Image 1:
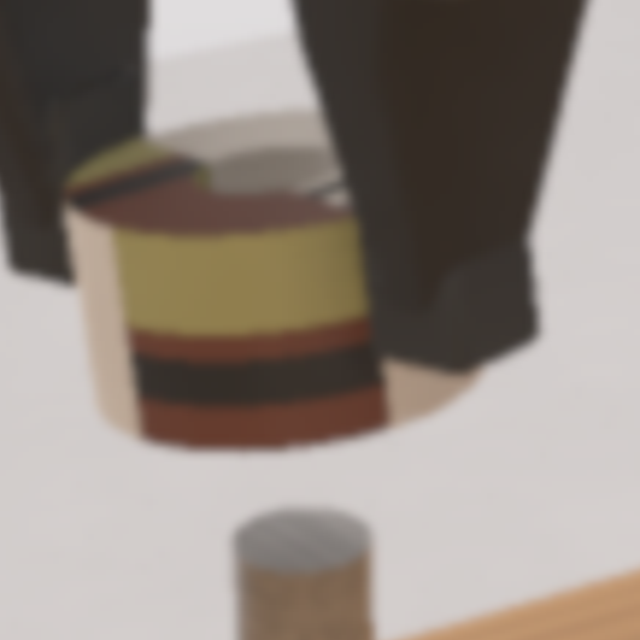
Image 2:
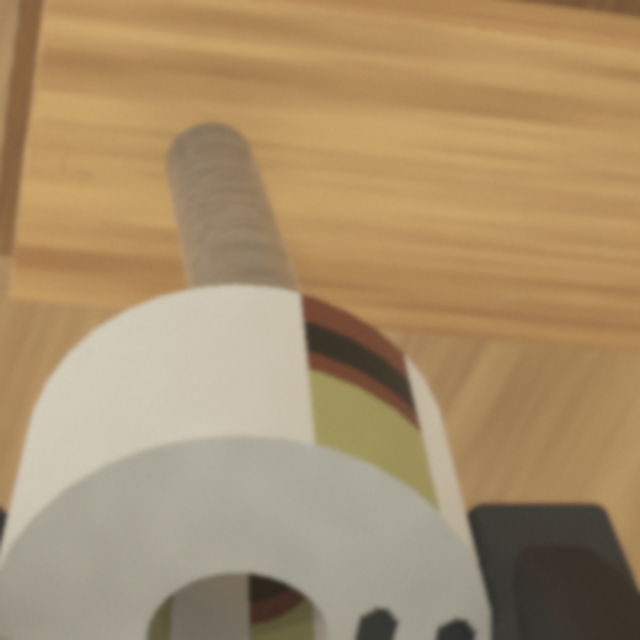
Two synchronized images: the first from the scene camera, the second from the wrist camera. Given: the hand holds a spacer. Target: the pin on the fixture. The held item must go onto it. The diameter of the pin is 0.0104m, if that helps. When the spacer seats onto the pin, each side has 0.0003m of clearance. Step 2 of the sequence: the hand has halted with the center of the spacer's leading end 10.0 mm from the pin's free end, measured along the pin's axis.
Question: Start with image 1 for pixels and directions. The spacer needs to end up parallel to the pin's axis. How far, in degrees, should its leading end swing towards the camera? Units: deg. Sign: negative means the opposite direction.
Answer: -5
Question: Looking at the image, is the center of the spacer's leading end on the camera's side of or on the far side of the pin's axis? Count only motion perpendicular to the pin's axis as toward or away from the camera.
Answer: Far side
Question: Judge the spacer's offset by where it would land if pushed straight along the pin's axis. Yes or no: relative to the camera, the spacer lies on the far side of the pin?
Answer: Yes
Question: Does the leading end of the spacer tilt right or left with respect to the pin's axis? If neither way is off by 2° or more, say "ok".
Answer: Right
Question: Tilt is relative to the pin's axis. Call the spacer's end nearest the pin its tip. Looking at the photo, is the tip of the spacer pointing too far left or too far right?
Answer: It's pointing too far right.
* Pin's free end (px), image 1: [302, 538]
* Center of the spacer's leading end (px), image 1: [295, 378]
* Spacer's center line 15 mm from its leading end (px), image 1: [270, 188]
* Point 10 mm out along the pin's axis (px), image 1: [298, 418]
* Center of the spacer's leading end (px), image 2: [236, 467]
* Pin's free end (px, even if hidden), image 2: [282, 432]
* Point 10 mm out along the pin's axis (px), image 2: [305, 516]
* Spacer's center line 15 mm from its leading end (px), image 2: [237, 627]
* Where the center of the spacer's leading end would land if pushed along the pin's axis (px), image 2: [219, 386]
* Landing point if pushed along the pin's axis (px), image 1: [298, 496]
